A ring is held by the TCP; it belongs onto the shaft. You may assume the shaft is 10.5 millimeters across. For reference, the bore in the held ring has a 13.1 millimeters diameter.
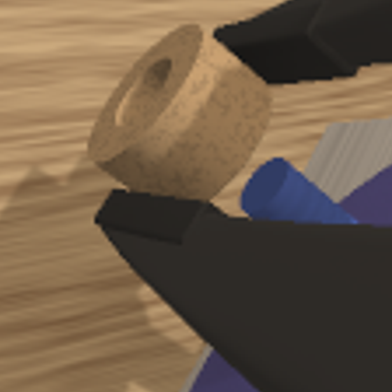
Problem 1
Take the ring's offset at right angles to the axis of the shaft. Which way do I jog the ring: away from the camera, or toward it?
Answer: toward
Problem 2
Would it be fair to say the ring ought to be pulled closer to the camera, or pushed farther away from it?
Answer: pulled
